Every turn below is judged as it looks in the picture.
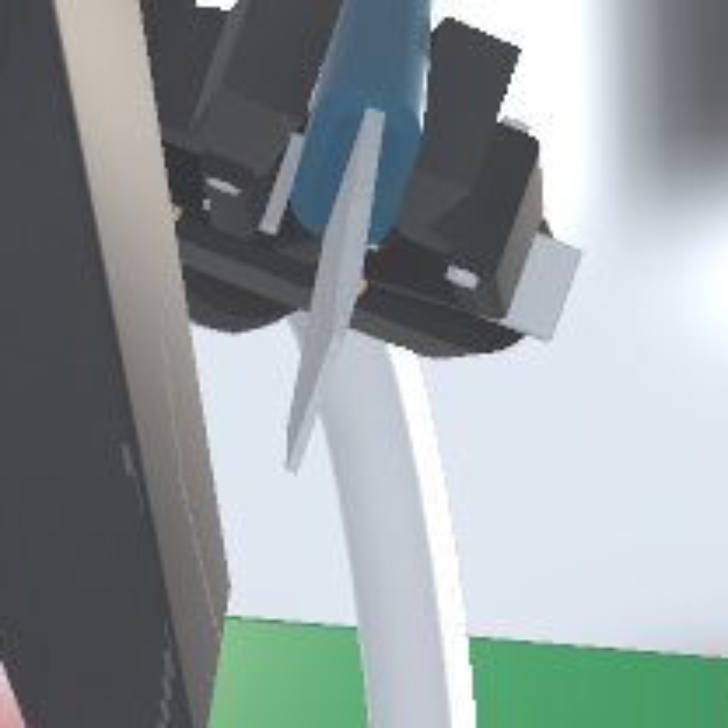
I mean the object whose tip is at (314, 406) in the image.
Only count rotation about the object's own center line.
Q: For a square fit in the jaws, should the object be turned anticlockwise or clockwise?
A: Clockwise
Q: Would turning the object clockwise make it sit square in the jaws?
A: Yes
